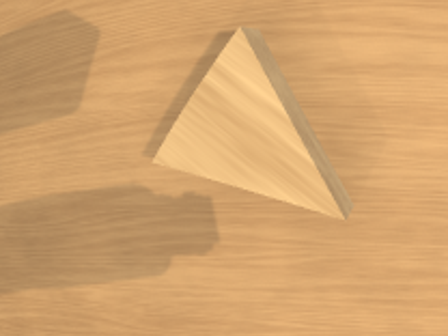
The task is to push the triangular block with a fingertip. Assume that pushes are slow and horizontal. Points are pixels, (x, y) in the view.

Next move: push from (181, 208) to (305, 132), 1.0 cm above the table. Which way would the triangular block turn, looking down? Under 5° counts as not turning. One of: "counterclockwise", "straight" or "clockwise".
counterclockwise

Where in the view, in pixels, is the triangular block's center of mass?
(250, 132)

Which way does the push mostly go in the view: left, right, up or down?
right
